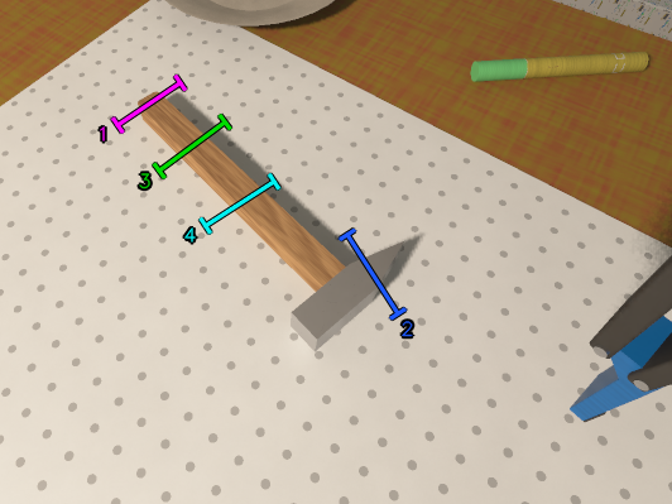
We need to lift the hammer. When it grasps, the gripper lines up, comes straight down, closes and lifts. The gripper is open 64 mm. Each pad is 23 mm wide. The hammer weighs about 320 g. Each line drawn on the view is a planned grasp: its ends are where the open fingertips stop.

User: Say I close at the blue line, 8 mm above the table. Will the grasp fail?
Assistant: No.
